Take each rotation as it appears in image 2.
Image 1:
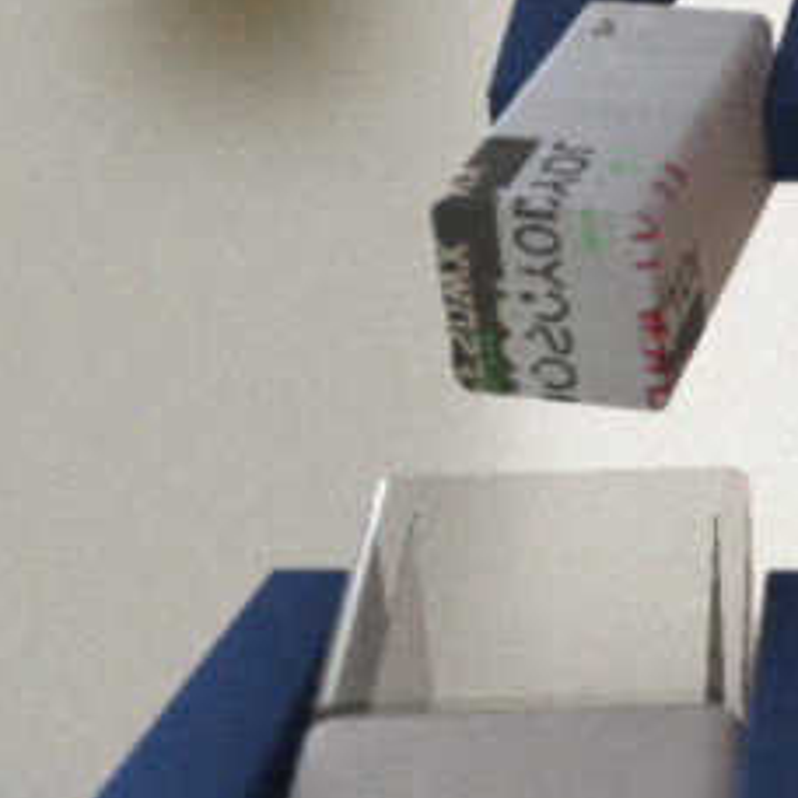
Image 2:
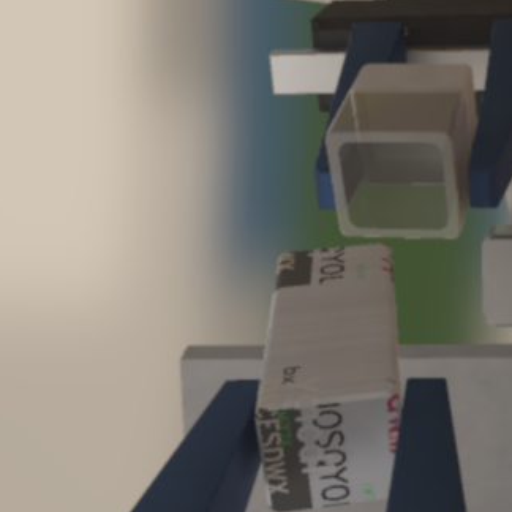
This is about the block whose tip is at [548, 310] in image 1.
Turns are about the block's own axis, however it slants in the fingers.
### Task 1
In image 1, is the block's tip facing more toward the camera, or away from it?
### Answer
toward
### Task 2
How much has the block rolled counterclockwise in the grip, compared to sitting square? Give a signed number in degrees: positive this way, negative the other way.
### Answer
1
